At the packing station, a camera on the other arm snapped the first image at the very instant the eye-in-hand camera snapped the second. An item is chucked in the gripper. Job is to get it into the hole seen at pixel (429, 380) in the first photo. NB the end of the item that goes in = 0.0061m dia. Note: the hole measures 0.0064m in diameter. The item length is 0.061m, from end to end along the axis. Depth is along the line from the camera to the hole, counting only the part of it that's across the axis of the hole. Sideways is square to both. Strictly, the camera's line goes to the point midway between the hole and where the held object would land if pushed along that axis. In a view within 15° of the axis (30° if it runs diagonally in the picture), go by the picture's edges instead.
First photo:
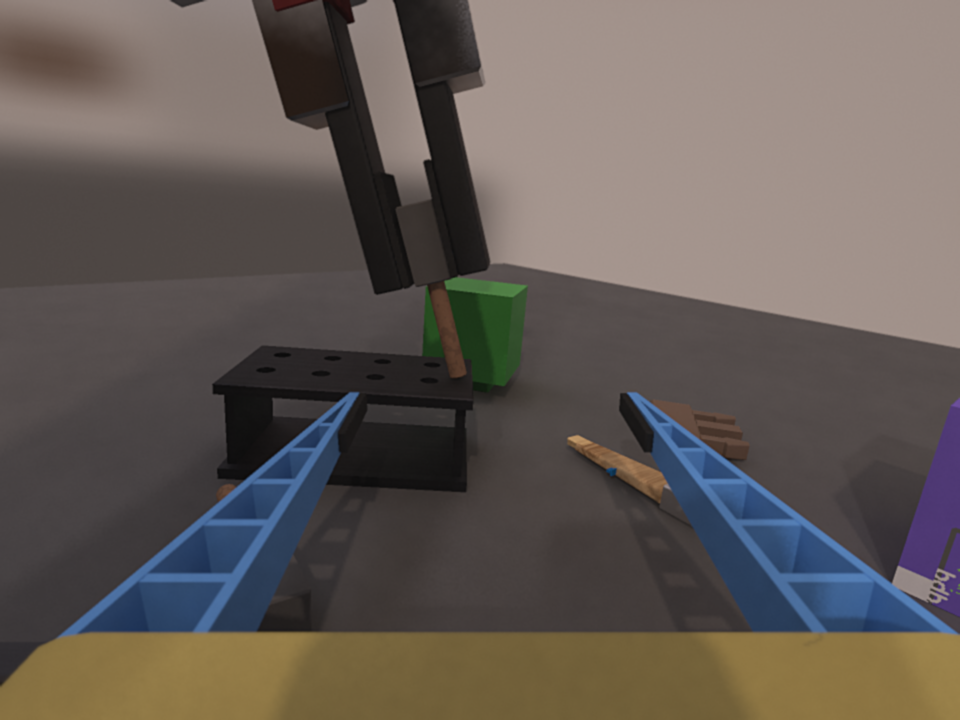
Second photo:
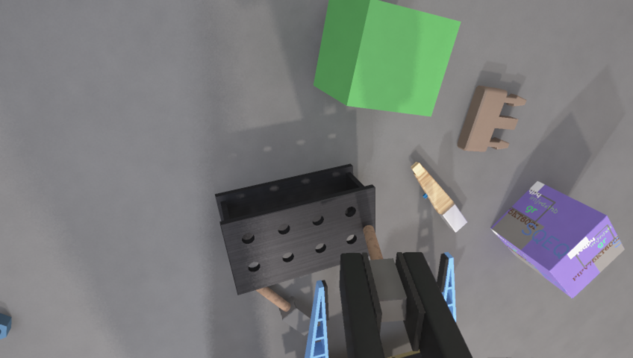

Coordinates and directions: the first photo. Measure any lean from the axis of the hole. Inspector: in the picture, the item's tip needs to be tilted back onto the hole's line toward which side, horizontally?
Left
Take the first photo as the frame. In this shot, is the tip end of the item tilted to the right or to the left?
It's tilted to the right.
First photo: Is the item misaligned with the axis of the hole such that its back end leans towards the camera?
No
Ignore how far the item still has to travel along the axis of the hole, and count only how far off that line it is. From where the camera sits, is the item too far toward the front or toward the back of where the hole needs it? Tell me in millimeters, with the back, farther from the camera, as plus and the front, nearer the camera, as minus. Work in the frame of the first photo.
+4 mm
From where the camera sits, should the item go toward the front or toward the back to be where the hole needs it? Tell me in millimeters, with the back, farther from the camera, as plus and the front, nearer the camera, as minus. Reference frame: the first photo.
-4 mm
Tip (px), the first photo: (458, 375)
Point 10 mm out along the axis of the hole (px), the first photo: (430, 352)
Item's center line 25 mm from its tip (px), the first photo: (441, 307)
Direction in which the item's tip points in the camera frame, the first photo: [0.22, 0.94, 0.25]
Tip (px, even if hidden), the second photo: (368, 229)
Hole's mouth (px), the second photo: (351, 239)
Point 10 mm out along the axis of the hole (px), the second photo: (359, 249)
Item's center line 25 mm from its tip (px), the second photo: (376, 257)
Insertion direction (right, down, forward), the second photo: [-0.32, -0.42, 0.85]
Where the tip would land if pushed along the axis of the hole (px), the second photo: (367, 228)
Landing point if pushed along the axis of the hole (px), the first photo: (458, 378)
